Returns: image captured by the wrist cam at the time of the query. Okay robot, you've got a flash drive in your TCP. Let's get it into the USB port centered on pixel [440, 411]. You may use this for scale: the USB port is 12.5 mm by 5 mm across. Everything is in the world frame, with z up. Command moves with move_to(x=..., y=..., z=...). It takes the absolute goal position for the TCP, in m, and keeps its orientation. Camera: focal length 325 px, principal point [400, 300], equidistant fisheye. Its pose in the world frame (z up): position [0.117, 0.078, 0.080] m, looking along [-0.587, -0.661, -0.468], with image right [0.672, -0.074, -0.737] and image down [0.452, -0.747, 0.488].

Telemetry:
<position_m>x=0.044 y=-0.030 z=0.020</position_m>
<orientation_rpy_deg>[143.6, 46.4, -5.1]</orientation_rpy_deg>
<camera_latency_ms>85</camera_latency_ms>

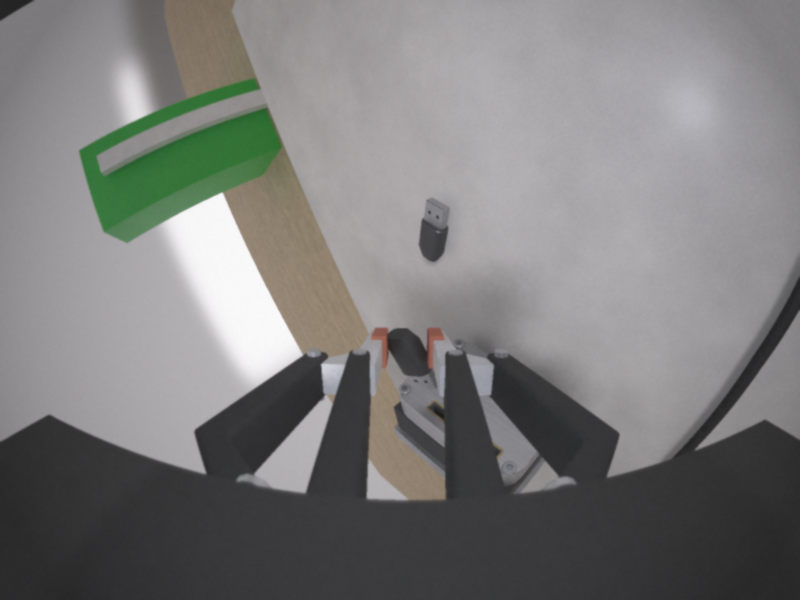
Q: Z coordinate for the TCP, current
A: 0.020

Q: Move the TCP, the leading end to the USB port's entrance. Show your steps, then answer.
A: Now at x=0.044 y=-0.030 z=0.020
Move by x=0.010 y=-0.012 z=0.001
x: 0.044 + 0.010 = 0.054
y: -0.030 - 0.012 = -0.042
z: 0.020 + 0.001 = 0.021
So: move_to(x=0.054, y=-0.042, z=0.021)
